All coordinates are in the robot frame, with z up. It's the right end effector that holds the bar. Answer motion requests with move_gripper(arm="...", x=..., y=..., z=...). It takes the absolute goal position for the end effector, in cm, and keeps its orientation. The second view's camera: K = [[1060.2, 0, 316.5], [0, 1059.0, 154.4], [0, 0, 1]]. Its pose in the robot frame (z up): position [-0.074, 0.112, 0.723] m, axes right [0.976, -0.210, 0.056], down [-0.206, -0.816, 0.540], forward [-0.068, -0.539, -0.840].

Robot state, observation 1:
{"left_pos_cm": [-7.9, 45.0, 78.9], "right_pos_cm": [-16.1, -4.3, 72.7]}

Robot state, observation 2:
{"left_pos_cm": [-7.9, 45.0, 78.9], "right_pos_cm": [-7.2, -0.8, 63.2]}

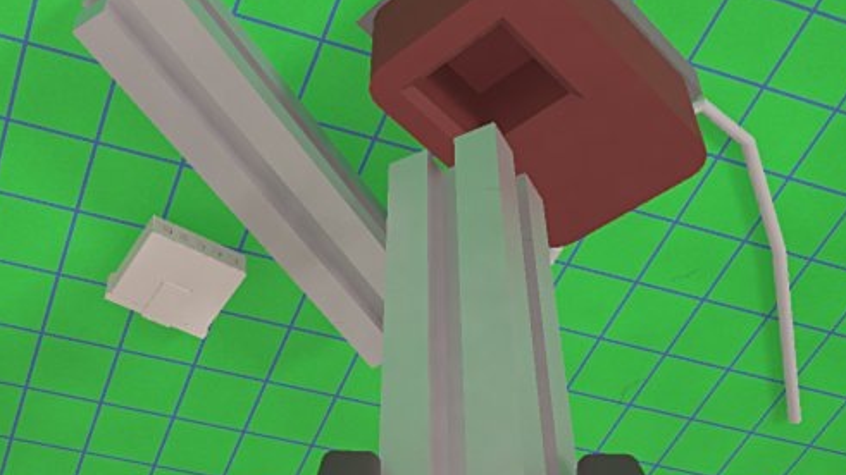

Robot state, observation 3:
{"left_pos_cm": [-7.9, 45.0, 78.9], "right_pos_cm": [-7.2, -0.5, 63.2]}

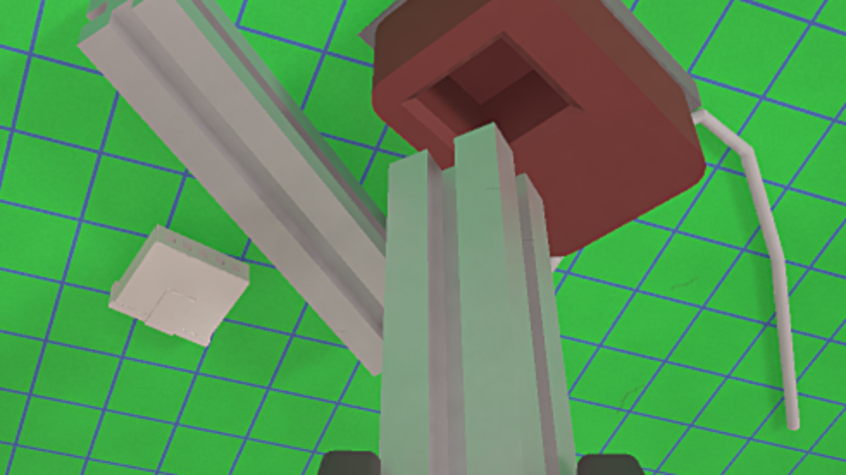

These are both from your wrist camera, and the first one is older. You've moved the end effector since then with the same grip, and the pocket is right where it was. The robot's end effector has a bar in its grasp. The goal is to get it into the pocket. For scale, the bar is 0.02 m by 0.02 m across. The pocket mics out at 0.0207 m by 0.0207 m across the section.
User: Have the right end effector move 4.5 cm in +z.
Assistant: move_gripper(arm="right", x=-7.2, y=-0.5, z=67.7)
